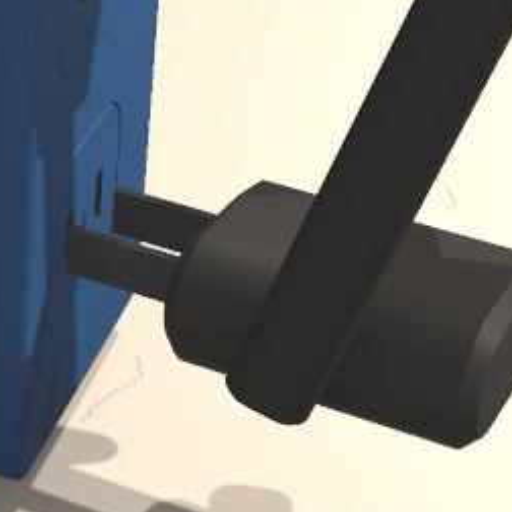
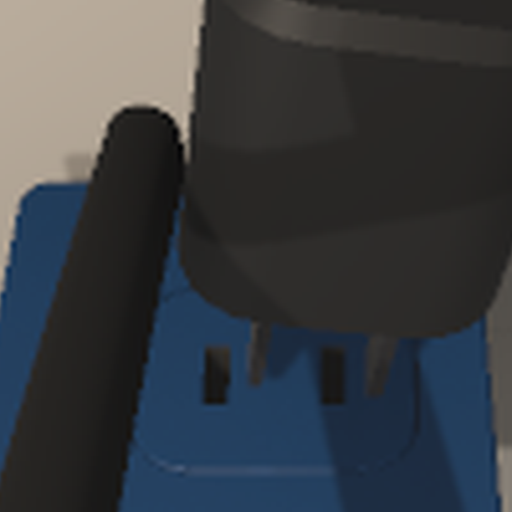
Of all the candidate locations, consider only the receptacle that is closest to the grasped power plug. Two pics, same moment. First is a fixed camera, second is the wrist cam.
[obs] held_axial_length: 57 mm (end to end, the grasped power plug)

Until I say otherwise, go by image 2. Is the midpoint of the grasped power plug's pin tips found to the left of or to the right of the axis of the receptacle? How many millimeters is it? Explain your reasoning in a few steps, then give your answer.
Leading end at (314, 369), receptacle at (274, 375)
Gap along the axis ≈ 2.4 mm
Pushed straight in, it lands at (315, 381)
Its miss has a component of 40.0 px right
Scale that way ≈ 9.24 px/mm
Offset = 40.0 / 9.24 = 4.3 mm
Answer: Right, 4.3 mm
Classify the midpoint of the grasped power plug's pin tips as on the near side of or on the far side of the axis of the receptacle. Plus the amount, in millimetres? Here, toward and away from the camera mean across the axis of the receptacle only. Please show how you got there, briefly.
Image 2: leading end at (314, 369), receptacle at (274, 375)
Image 1: leading end at (91, 228), receptacle at (84, 216)
Let g be the gap along the axis, d the offset away from image 2's camera, and s the offset to the right in image 2
s ≈ 4.3 mm
In image 2 it looks 0.1 mm out along the axis: 0.57 g + 0.82 d - 0.02 s = 0.1
In image 1 it looks 1.3 mm out along the axis: 0.97 g + 0.14 d - 0.2 s = 1.3
Solving: g = 2.4 mm, d = -1.5 mm
Answer: Near side, 1.5 mm
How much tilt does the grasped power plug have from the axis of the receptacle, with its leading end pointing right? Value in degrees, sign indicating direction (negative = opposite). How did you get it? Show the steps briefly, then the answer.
Leading end at (314, 369)
50 mm back along its center line: (395, 23)
If it were straight, that would be at (289, 17)
The difference has a component of 104.6 px right
At about 12.14 px/mm, that's 104.6 / 12.14 = 8.6 mm
Its rear end leans asin(8.6 / 50) = 10° that way, so its leading end points left
Answer: -10
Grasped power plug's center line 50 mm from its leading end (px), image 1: (461, 339)
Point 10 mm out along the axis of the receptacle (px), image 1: (156, 230)
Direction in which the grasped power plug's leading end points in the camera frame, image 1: [-0.87, -0.24, 0.42]
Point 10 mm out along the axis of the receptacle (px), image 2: (268, 320)
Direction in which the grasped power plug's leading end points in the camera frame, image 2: [-0.22, 0.76, 0.61]
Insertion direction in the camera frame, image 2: [-0.04, 0.77, 0.64]
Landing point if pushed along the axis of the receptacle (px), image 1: (74, 224)
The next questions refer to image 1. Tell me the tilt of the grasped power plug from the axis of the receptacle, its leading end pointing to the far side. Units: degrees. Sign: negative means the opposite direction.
9
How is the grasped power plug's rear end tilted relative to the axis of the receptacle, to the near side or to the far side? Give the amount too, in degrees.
Near side, 9 deg
